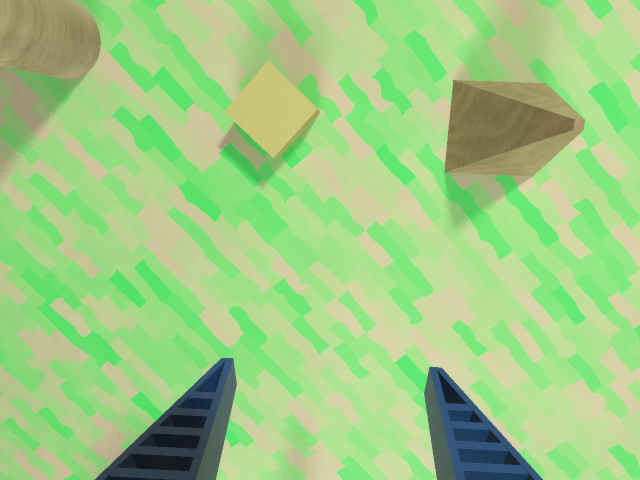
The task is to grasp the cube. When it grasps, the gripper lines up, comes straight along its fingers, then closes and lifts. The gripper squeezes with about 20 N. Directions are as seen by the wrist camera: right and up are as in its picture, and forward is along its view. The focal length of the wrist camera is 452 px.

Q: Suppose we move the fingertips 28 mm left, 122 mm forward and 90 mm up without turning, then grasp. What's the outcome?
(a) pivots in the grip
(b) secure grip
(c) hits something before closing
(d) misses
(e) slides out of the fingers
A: e

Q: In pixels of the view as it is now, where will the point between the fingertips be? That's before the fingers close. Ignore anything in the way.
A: [275, 150]

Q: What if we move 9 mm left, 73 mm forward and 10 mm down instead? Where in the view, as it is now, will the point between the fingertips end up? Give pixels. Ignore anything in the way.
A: [307, 350]

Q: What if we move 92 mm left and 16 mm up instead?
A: [16, 321]

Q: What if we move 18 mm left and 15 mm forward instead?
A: [273, 361]

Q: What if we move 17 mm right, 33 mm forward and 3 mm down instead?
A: [375, 356]

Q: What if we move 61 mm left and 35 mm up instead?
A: [123, 255]

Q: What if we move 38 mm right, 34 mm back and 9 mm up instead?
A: [508, 382]

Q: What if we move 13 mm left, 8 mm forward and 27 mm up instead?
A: [286, 279]
